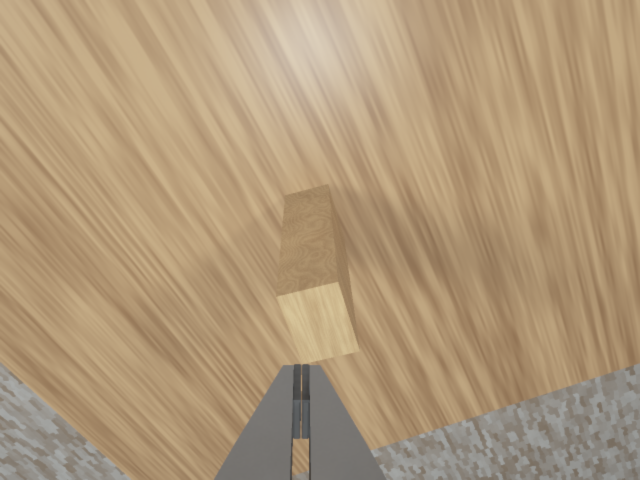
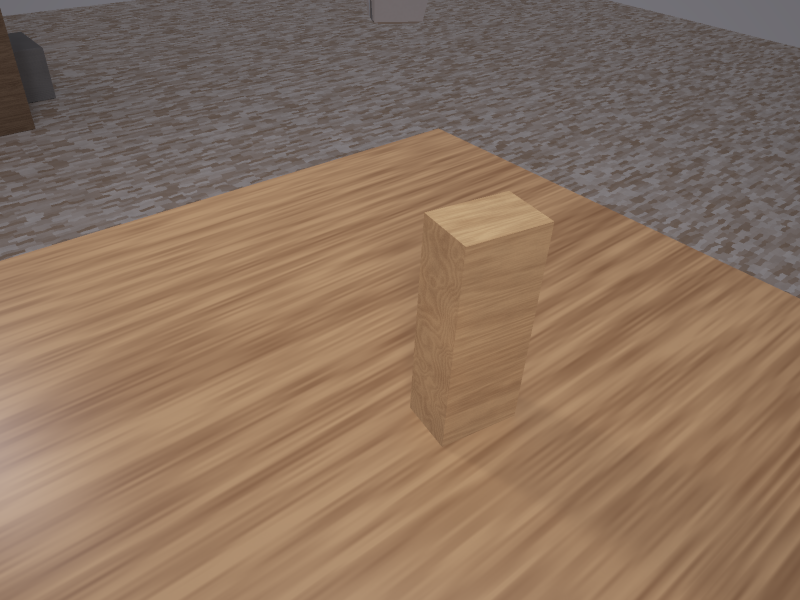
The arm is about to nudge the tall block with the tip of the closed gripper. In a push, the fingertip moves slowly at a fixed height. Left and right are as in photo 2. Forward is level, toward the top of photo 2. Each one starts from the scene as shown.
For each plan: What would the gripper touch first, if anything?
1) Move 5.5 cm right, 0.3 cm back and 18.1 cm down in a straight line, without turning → The tall block
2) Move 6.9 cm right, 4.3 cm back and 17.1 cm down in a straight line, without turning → The tall block
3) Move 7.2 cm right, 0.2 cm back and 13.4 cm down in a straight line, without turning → The tall block
